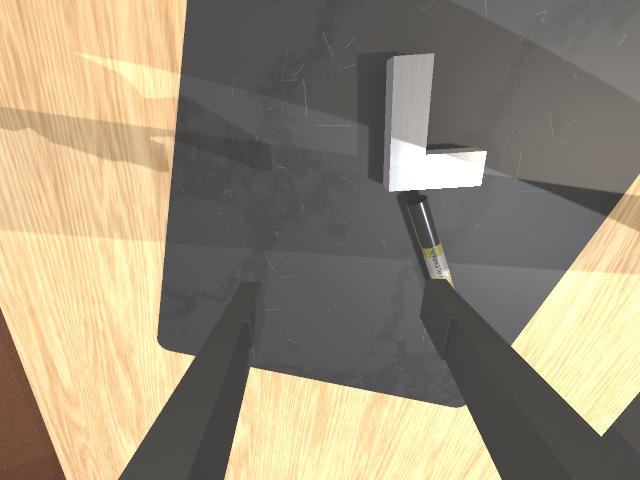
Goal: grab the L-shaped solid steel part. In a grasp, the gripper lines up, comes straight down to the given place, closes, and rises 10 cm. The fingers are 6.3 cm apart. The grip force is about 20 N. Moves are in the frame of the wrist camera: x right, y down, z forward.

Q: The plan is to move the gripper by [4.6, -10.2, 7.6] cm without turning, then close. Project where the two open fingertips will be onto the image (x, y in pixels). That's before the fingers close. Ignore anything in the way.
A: [356, 122] and [451, 121]

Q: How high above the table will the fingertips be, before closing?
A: 1.7 cm

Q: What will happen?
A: It's held firmly, and lifts cleanly.
